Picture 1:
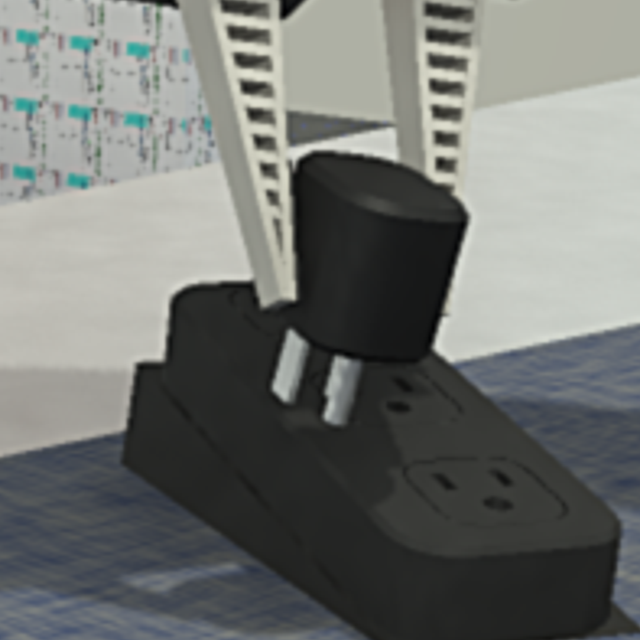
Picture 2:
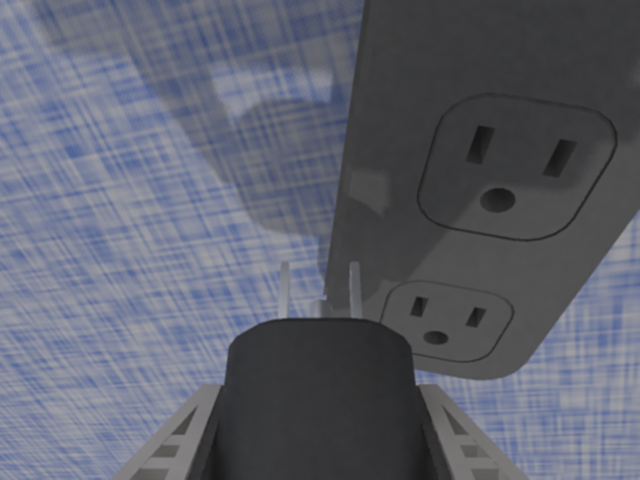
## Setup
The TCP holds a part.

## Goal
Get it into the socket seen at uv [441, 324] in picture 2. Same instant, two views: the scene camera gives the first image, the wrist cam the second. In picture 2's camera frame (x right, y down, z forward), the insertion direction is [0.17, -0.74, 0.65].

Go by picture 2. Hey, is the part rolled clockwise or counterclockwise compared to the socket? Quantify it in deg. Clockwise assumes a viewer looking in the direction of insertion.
4 degrees counterclockwise
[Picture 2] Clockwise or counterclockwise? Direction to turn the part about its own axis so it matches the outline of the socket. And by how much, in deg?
4 degrees clockwise
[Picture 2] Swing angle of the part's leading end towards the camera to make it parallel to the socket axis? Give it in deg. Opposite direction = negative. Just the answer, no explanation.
-1
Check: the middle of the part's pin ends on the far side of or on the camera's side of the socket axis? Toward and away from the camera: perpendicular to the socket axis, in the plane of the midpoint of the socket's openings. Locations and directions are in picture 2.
camera's side
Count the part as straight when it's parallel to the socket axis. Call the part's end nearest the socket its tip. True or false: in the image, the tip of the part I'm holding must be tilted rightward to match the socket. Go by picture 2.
True
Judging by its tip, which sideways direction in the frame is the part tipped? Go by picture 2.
Left
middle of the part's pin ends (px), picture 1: [320, 410]
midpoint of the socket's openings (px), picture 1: [484, 490]
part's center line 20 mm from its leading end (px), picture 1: [346, 317]
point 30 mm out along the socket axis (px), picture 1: [502, 350]
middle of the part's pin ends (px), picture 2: [319, 287]
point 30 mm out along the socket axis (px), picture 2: [437, 453]
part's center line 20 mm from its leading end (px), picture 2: [319, 382]
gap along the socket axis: 10.4 mm
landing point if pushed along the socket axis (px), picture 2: [328, 247]
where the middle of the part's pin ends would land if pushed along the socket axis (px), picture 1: [315, 458]
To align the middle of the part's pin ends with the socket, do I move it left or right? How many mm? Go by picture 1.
34.3 mm right
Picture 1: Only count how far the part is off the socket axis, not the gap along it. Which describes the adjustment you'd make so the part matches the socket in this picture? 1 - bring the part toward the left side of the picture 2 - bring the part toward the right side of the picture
2
